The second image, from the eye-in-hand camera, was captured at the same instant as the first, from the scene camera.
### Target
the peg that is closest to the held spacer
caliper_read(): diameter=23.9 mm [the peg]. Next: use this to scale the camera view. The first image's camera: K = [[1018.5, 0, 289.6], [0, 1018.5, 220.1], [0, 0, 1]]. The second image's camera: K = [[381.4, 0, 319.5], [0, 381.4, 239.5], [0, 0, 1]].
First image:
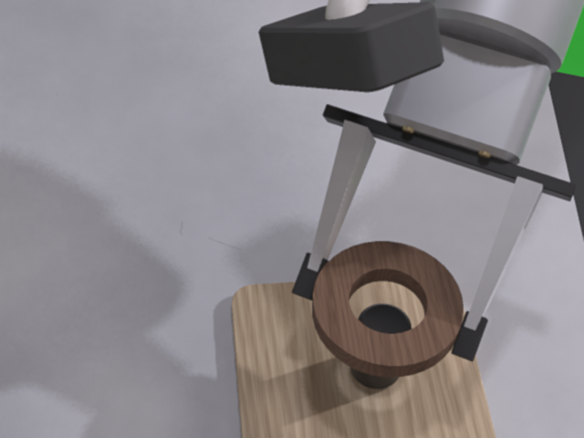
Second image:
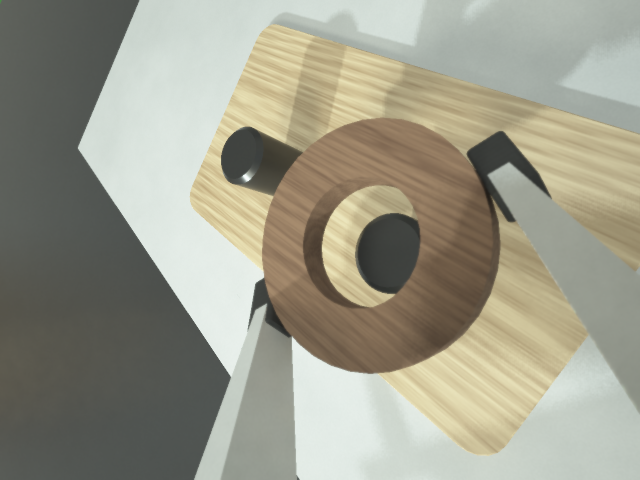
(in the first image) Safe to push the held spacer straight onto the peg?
Yes. It's lined up and straight, so push it straight on.
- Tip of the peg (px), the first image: (384,323)
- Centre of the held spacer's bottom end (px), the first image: (385,312)
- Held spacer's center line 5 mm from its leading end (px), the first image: (387,306)
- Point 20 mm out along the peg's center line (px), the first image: (390,297)
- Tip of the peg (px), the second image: (387,252)
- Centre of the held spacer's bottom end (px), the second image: (372,245)
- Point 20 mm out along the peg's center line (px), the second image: (353,245)
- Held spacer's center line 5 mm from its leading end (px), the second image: (364,243)
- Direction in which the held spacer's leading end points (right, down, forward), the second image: [0.56, 0.11, 0.82]
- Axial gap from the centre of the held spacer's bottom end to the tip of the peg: 9.5 mm
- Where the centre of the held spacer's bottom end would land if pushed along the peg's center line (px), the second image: (387,248)
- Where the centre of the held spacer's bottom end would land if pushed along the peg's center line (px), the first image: (383,325)
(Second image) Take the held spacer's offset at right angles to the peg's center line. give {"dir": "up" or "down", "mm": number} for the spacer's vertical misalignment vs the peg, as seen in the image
{"dir": "up", "mm": 1.1}
